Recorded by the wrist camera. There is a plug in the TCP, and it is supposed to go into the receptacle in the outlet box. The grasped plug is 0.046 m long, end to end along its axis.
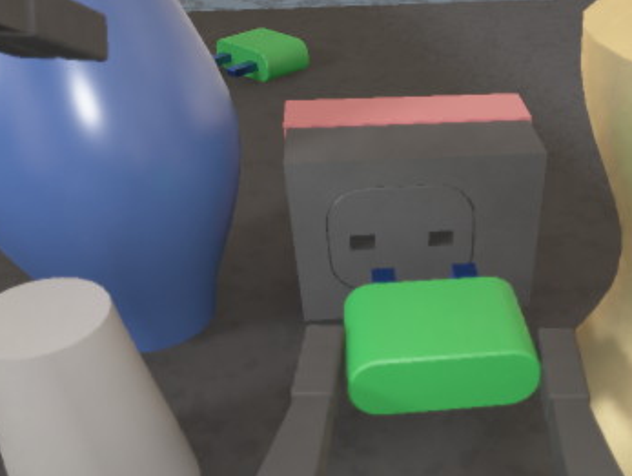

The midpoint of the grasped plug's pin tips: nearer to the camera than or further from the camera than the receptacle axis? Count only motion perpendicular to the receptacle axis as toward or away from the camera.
further
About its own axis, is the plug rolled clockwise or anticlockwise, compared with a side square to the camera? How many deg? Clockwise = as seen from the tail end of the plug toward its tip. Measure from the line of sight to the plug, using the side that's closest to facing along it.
10° clockwise
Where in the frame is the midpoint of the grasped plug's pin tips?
(422, 270)
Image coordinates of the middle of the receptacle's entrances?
(401, 240)
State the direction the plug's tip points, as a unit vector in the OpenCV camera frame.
[-0.13, -0.64, 0.76]
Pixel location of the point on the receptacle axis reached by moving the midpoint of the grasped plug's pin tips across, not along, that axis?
(405, 259)
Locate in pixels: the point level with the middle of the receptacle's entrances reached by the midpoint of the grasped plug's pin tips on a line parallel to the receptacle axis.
(419, 251)
